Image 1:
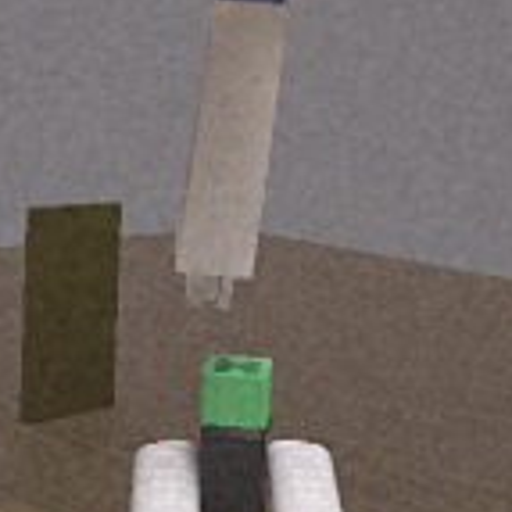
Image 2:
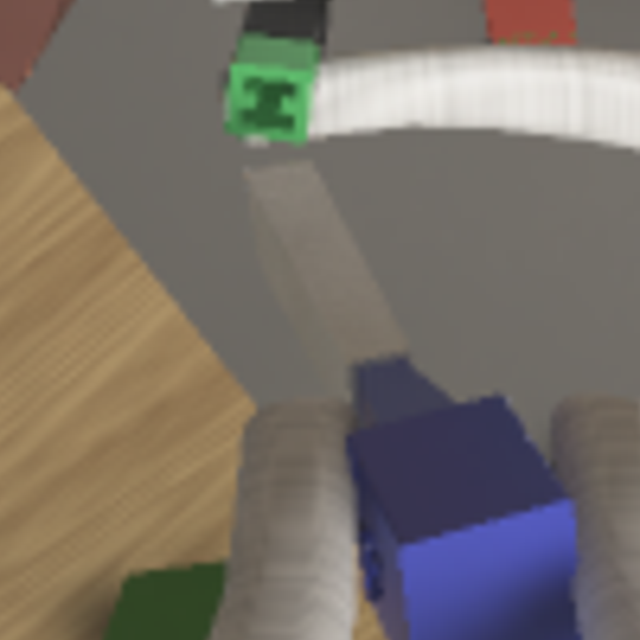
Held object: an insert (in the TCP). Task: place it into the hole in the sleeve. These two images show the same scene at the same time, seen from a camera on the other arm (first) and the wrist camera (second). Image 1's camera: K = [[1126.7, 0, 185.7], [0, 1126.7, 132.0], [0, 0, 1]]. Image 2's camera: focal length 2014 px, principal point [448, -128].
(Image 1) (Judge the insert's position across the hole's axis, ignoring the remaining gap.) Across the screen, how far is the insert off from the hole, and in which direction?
3.7 mm to the left
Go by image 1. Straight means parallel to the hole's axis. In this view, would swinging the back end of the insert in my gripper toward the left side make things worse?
No
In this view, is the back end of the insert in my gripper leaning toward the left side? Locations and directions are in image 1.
No
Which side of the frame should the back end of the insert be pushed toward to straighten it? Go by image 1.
Left
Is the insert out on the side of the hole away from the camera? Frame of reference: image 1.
No
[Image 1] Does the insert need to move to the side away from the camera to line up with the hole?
Yes
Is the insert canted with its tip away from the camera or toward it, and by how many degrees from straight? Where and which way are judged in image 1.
Tip away from the camera, 19°
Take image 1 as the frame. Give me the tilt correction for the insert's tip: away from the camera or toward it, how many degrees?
Toward the camera, 19°
